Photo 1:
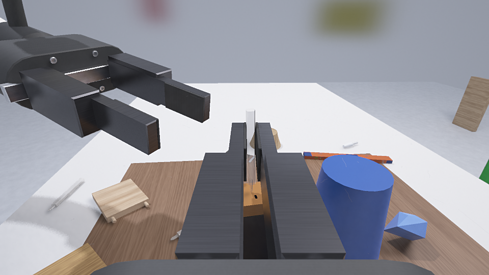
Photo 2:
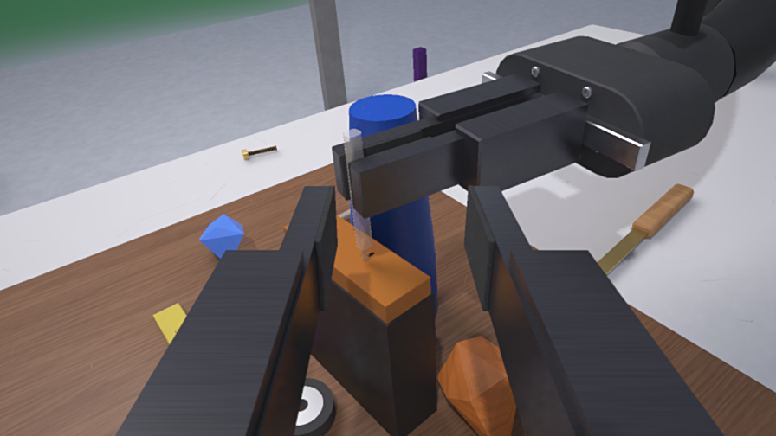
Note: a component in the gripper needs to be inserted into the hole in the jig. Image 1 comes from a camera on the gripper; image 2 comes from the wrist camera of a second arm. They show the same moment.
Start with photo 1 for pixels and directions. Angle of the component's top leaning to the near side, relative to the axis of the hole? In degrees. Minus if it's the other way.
0
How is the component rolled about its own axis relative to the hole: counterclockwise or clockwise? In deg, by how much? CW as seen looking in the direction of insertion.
Can't tell exactly from this view: probably between 30° clockwise and 11° counterclockwise. I'd look again from closer, or from another side.
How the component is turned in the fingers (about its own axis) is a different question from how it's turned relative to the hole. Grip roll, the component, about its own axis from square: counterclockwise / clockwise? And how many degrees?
Can't tell exactly from this view: probably between 4° clockwise and 36° counterclockwise. A closer look or another angle would help.
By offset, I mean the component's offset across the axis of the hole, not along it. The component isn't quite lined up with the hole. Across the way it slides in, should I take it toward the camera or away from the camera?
toward
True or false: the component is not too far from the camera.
False
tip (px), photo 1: [251, 192]
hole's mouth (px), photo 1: [255, 196]
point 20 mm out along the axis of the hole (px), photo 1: [256, 174]
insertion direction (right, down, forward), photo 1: [-0.02, 0.91, 0.42]
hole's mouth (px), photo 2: [370, 254]
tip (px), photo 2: [366, 259]
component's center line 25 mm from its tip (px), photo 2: [361, 218]
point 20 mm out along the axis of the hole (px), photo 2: [367, 220]
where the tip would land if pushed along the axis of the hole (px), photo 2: [366, 261]
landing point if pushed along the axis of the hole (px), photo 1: [251, 193]
